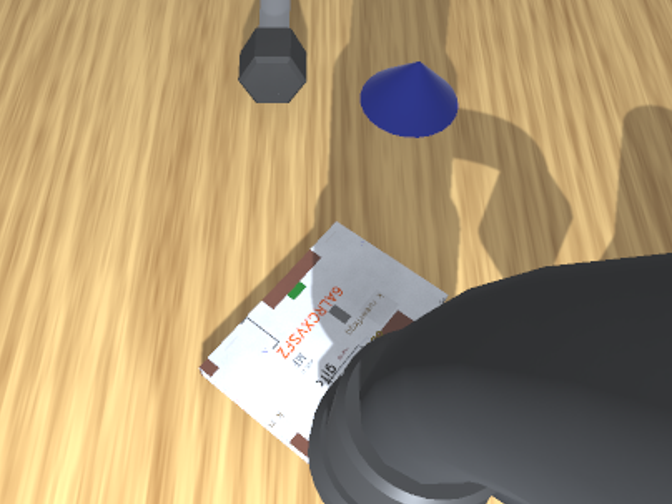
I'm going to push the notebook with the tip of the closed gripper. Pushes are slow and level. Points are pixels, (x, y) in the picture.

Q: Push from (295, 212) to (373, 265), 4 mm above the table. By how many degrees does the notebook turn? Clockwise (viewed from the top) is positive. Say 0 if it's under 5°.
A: 24
